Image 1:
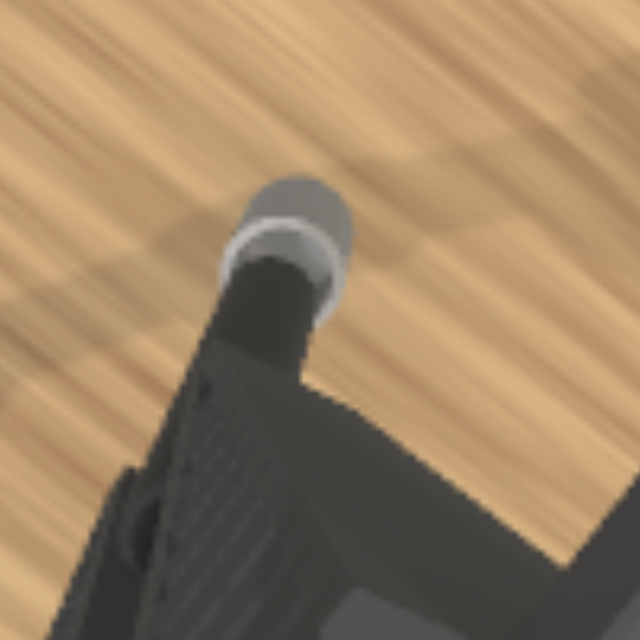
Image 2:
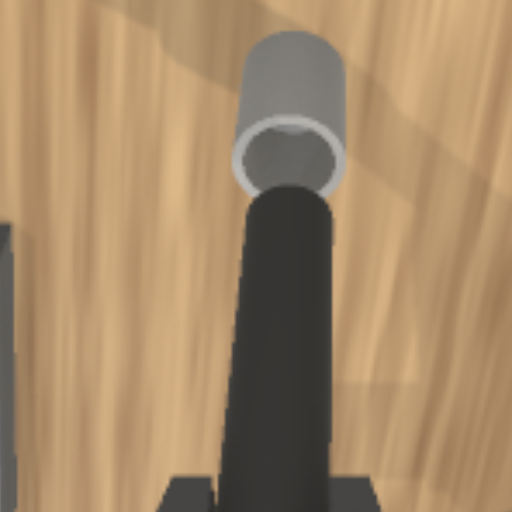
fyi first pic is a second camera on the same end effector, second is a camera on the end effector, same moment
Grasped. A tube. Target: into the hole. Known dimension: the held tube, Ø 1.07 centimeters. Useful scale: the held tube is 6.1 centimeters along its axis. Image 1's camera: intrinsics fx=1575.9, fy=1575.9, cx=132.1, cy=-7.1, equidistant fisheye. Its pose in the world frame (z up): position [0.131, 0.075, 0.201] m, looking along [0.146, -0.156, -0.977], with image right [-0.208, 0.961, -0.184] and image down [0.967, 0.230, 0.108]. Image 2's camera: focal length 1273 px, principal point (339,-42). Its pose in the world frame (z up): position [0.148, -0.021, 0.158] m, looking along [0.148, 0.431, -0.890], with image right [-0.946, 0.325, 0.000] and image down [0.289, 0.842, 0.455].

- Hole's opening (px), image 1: (282,277)
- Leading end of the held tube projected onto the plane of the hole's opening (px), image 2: (292,159)
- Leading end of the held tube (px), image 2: (289,220)
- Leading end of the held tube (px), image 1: (269,302)
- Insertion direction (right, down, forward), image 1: [0.18, -0.11, 0.98]
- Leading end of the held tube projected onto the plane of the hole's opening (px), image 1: (280,271)
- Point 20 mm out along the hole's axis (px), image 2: (282,265)
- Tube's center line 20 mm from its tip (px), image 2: (282,338)
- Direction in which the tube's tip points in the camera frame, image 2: [0.00, -0.46, 0.89]
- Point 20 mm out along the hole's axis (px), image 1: (264,330)
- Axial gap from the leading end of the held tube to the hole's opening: 12.5 mm
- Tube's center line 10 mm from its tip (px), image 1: (259,331)
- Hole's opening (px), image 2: (288,162)
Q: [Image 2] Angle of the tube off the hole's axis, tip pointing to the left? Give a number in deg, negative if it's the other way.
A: 0
